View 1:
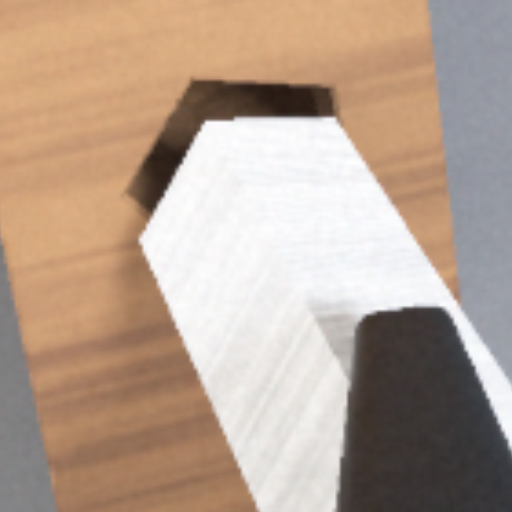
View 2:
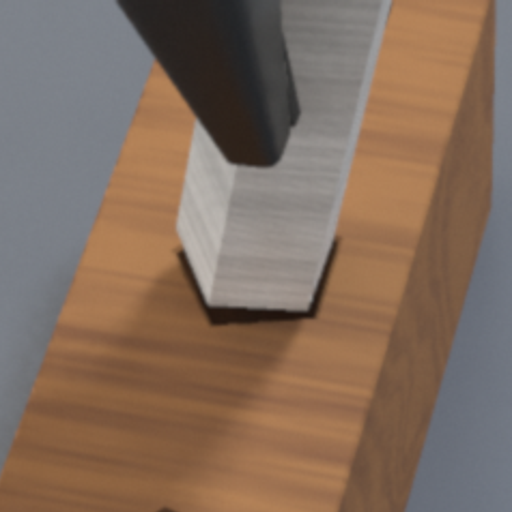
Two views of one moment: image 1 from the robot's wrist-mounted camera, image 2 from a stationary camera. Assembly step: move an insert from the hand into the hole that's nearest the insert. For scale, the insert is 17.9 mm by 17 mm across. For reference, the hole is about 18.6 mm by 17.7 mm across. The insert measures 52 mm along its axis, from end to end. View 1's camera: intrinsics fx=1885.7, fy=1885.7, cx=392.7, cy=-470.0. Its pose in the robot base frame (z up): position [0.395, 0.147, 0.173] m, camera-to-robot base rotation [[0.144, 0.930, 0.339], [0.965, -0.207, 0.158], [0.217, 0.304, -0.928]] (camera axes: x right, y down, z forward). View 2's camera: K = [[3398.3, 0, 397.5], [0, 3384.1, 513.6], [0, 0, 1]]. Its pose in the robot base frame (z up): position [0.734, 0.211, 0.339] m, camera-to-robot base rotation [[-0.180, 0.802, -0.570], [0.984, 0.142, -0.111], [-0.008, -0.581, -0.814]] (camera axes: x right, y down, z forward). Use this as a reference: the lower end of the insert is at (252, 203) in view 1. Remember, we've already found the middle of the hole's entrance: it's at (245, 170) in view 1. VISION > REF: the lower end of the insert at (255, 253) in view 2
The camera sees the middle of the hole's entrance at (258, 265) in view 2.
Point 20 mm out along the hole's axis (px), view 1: (285, 341)
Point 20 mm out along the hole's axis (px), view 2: (251, 148)
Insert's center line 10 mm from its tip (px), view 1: (294, 280)
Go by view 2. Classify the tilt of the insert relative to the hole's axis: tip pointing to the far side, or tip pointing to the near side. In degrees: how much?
Far side, 3 degrees
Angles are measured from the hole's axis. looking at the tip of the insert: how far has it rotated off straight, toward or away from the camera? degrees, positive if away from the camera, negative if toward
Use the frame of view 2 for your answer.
+3°
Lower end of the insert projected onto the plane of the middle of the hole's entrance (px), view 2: (257, 271)
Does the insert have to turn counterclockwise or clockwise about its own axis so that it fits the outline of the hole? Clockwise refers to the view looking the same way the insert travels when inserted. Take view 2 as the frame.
Counterclockwise
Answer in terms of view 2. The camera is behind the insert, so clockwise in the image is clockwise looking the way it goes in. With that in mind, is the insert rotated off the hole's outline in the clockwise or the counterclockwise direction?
It's rotated off in the clockwise direction.
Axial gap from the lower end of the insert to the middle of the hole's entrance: 3.2 mm
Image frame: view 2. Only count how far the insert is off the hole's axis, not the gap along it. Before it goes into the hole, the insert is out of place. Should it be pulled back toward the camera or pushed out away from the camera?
Pushed out
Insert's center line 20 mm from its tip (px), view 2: (280, 140)
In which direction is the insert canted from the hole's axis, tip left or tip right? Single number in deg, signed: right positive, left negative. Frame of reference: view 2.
-10
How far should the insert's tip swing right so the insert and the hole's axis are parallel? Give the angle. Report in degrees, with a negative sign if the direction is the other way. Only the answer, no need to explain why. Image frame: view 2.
10
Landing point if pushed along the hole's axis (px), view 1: (246, 178)
